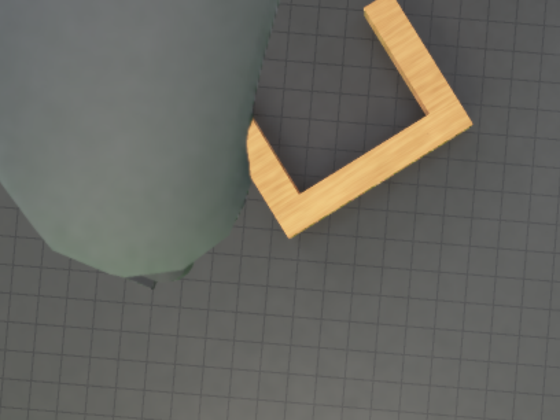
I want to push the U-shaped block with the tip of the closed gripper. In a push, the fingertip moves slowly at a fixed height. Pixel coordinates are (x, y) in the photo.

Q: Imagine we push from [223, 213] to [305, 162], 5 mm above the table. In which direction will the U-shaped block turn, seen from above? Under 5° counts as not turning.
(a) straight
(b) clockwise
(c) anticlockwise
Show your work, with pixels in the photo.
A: In the photo, it goes mostly right.
The center of mass is at [351, 133].
The push's line passes through the center of mass.
Pushing right, through the center of mass, slides it with almost no turn.
Answer: a
